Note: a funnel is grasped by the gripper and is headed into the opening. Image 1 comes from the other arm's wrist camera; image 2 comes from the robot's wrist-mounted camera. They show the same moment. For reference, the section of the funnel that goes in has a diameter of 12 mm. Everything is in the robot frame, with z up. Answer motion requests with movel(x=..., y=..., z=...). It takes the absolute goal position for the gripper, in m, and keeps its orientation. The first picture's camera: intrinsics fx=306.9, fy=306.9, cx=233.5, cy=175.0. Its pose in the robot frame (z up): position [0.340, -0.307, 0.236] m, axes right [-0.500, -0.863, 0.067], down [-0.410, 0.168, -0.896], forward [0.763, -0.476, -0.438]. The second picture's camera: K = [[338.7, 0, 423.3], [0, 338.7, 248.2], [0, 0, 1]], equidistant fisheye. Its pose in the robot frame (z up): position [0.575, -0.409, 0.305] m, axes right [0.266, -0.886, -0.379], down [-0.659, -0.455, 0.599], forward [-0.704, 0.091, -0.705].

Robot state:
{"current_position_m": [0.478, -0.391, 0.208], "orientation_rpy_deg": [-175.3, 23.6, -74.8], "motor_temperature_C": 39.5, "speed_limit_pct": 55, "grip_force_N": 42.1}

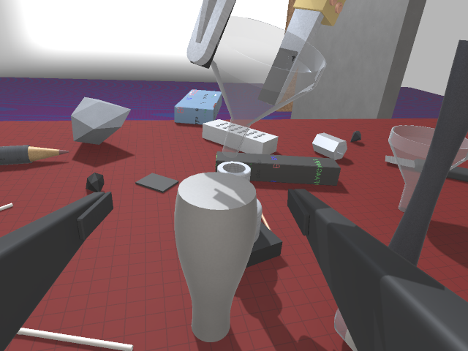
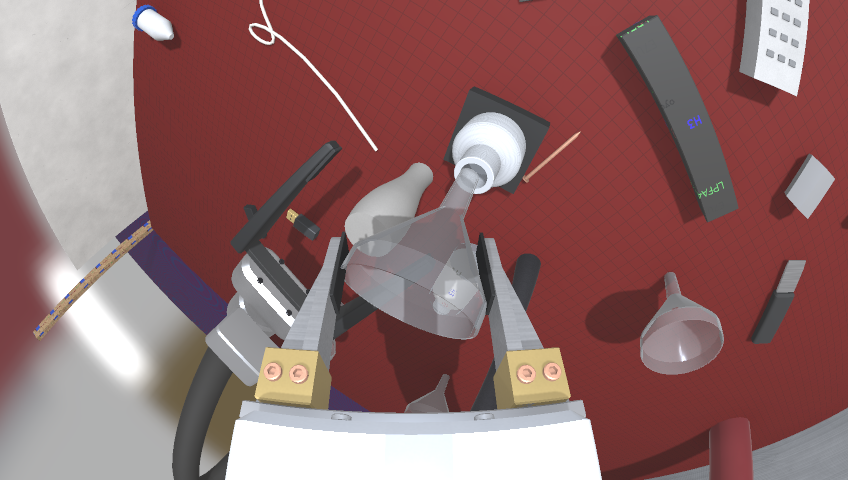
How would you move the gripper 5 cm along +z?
movel(x=0.478, y=-0.391, z=0.258)
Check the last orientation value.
[-175.3, 23.6, -74.8]
